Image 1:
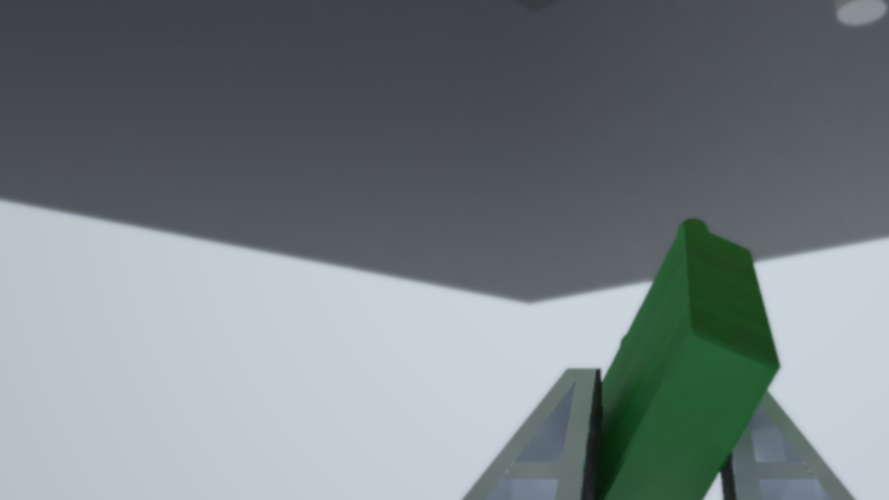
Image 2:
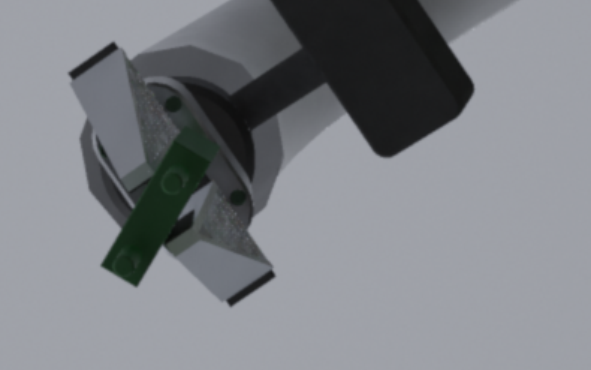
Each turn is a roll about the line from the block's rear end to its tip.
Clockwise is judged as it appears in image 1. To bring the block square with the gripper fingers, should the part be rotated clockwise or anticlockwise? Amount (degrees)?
25° anticlockwise
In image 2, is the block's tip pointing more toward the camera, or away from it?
Toward
